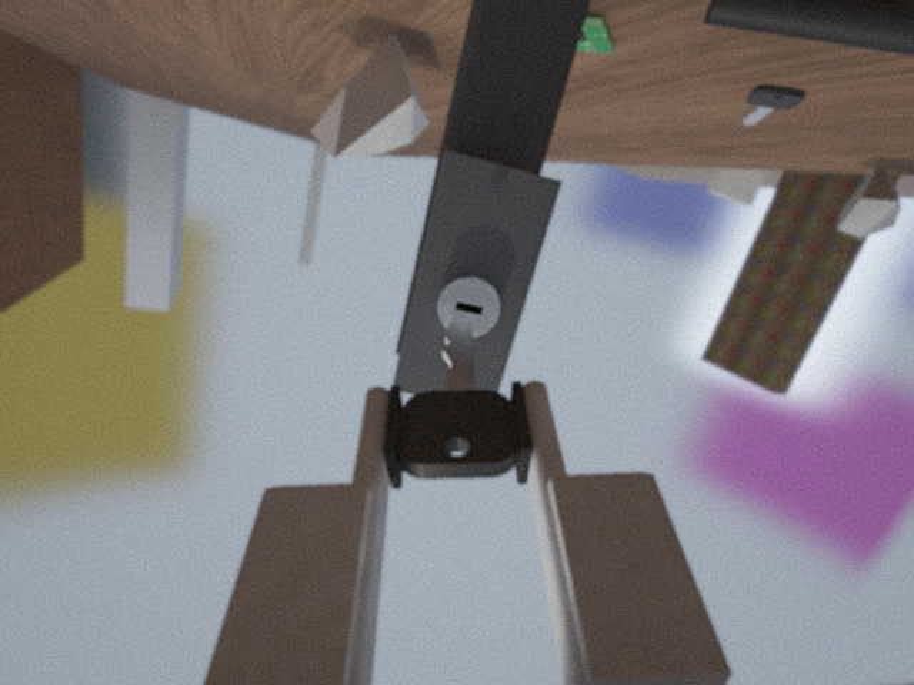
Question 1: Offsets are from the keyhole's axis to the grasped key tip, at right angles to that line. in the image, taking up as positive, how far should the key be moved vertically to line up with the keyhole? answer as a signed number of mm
+2.0 mm
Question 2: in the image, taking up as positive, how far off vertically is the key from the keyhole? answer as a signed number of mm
-2.0 mm
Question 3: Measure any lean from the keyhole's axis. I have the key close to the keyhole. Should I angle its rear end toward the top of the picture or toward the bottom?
Top
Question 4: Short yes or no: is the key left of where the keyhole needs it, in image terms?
Yes
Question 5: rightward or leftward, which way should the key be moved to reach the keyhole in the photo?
rightward
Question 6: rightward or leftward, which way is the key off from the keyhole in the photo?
leftward
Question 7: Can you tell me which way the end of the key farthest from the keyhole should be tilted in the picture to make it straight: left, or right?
Right
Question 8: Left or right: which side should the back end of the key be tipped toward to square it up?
Right
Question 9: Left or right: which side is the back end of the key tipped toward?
Left
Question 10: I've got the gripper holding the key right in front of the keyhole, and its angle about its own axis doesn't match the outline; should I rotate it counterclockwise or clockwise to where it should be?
Rotate it 16° clockwise.
